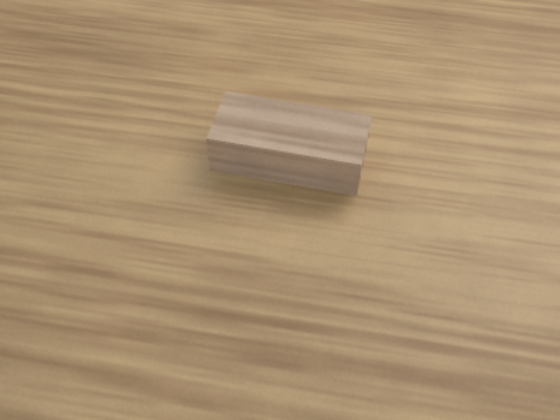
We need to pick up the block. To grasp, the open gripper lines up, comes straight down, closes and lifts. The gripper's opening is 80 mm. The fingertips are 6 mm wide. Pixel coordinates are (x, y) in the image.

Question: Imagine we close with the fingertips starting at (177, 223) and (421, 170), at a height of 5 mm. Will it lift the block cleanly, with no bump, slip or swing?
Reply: No
